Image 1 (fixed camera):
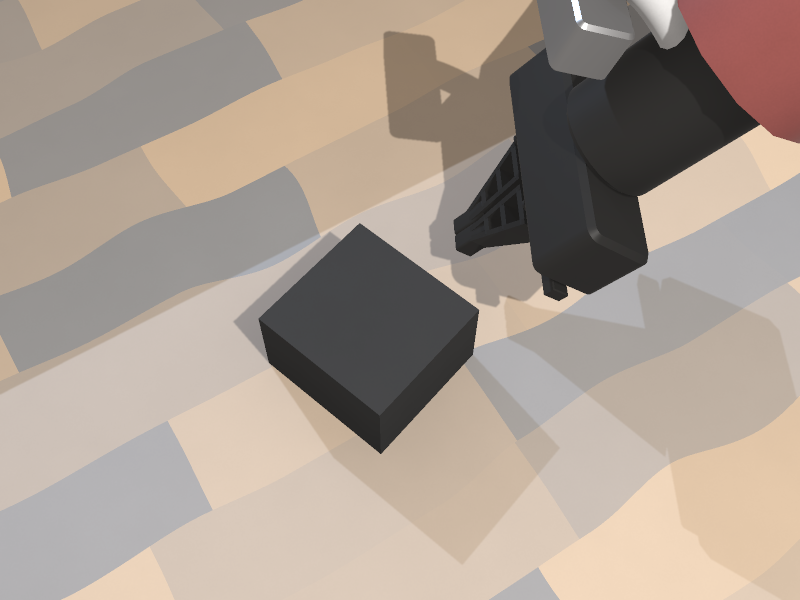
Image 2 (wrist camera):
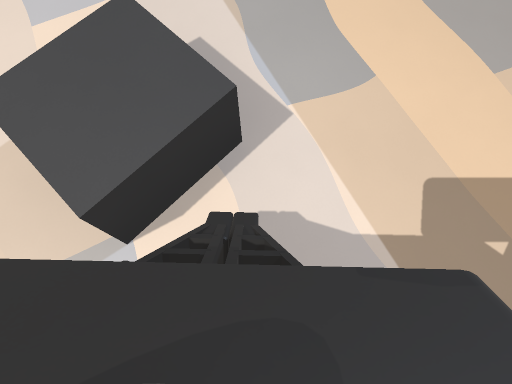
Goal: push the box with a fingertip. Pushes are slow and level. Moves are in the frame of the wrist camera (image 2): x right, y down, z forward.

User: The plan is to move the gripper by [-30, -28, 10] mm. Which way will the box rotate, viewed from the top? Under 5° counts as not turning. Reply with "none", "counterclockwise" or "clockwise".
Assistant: none
